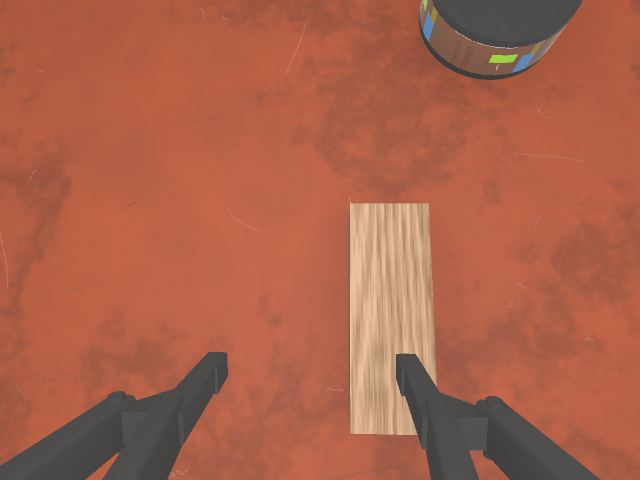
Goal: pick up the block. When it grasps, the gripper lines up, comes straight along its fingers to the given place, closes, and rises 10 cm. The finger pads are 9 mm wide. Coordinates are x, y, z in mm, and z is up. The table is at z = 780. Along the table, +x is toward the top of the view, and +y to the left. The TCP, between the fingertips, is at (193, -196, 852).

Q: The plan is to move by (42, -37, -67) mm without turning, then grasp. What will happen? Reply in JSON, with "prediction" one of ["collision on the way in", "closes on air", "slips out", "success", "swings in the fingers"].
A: {"prediction": "success"}

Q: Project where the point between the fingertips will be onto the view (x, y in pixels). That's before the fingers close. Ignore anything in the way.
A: (385, 277)
